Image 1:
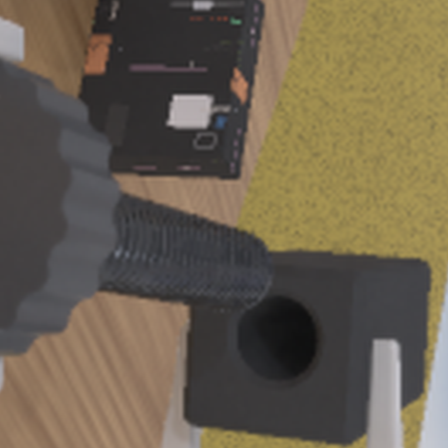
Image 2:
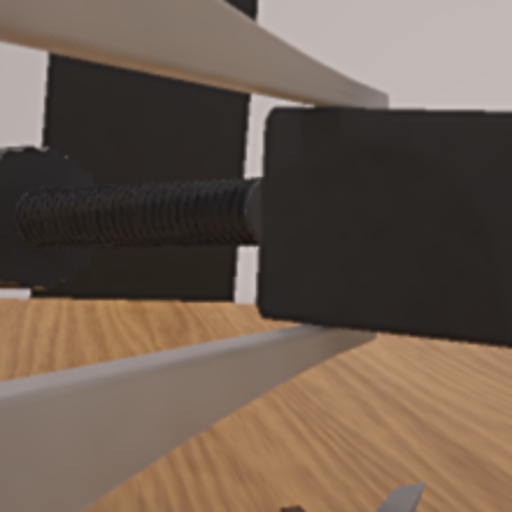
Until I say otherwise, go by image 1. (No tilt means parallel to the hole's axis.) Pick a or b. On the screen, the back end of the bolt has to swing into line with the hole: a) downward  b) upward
a
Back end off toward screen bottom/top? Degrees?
Toward screen top, 8°
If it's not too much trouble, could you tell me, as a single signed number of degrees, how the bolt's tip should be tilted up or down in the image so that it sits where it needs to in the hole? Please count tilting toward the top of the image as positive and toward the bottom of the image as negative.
+8°
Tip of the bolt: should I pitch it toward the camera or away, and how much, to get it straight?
Away, 2°
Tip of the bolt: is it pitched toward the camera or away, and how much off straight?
Toward, 2°
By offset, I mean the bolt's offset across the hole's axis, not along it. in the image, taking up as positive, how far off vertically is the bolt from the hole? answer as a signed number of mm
+14.5 mm
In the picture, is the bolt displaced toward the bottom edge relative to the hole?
No
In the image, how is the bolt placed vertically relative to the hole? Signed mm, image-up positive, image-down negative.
+14.5 mm
